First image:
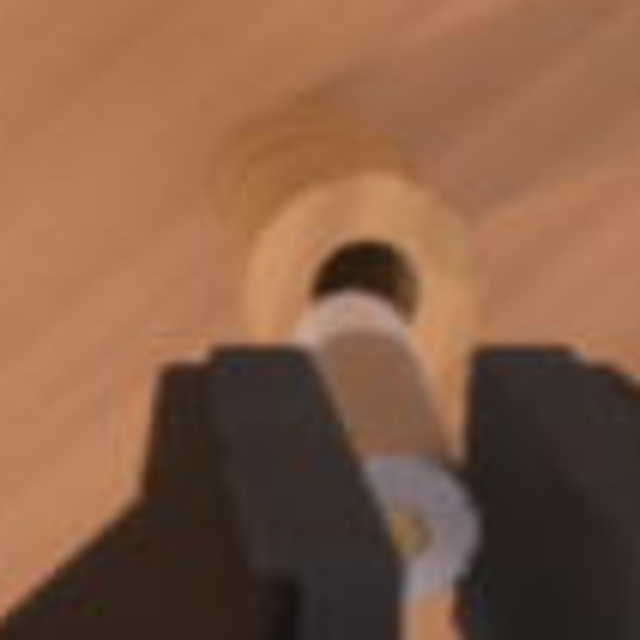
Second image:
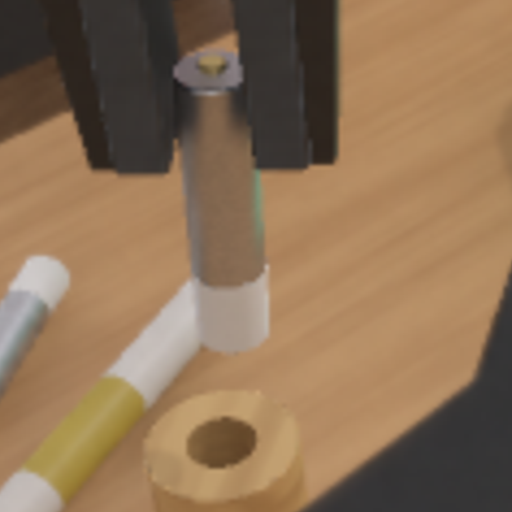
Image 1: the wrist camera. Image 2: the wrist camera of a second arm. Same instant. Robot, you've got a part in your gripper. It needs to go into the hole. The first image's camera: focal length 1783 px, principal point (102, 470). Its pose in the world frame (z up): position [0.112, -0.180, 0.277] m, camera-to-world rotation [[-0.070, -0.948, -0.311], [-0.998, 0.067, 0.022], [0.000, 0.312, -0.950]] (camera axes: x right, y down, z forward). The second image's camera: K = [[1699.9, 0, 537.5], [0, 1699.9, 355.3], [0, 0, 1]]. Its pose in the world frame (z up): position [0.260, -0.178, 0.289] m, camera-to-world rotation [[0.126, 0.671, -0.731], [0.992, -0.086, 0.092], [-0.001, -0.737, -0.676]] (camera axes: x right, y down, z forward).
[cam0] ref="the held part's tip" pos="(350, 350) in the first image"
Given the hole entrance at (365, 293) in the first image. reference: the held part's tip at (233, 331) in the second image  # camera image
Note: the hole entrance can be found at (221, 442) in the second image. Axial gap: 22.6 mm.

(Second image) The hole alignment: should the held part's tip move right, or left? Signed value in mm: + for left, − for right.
4.5

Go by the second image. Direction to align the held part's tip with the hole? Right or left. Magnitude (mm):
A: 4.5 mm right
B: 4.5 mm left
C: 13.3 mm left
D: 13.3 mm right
B

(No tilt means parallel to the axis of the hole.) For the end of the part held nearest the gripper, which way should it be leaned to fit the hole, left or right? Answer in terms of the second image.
left

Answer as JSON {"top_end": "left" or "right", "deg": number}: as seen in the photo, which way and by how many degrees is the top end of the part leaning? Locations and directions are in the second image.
{"top_end": "right", "deg": 4}
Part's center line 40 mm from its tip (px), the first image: (392, 511)
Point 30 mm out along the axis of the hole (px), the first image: (415, 371)
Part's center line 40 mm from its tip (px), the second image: (215, 96)
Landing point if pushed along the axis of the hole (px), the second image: (251, 440)
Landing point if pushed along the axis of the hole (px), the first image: (320, 294)
